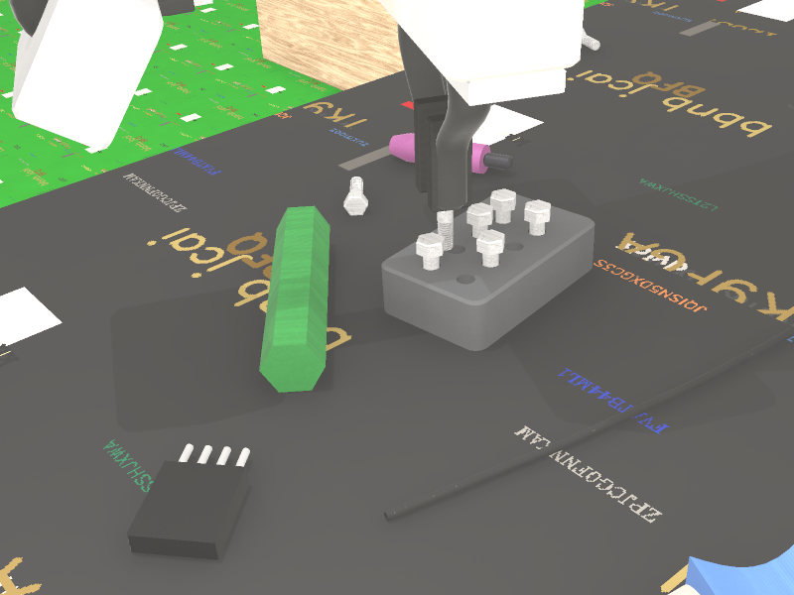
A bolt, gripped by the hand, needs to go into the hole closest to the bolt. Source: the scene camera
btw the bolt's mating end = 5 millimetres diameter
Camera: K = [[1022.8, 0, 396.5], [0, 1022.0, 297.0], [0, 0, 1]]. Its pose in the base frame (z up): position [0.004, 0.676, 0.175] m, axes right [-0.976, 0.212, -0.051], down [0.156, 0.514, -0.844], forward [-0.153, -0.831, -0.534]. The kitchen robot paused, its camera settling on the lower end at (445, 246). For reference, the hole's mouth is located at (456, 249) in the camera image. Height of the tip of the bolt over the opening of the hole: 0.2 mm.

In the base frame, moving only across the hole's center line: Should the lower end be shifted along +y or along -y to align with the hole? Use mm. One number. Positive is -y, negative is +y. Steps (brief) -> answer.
Move right ≈ 3.4 mm, along [-0.97, 0.24, 0.00]
Move farther from the camera ≈ -1.5 mm, along [-0.24, -0.97, 0.00]
y: 3.4 × 0.24 + -1.5 × -0.97 = 2.3 mm
So: -2.3

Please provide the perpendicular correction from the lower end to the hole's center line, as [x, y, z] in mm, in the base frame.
[-2.9, 2.2, 0.0]

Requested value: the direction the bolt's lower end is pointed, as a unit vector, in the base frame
[0.02, -0.03, -1.00]

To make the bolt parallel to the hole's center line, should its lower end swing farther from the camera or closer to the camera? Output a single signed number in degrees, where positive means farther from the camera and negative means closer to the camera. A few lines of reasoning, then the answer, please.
Lower end at (445, 246)
10 mm back along its center line: (445, 218)
If it were straight, that would be at (444, 218)
The difference has a component of 0.3 px closer to the camera
At about 1.53 px/mm, that's 0.3 / 1.53 = 0.2 mm
Its top leans asin(0.2 / 10) = 1° that way, so its lower end points farther from the camera
So: -1

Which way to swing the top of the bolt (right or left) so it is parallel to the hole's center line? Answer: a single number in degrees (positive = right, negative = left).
-1

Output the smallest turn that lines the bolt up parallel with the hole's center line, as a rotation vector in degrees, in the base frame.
[2, 1, 0]

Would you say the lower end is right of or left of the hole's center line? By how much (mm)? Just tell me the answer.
left, 3.4 mm

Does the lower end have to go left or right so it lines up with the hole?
right
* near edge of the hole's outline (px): (456, 254)
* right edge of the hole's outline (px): (465, 249)
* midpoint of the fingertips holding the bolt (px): (443, 196)
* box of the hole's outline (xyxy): [447, 245, 465, 254]
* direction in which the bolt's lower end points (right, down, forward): [0.03, 0.83, 0.55]
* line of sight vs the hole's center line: 60°
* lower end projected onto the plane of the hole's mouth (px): (445, 247)
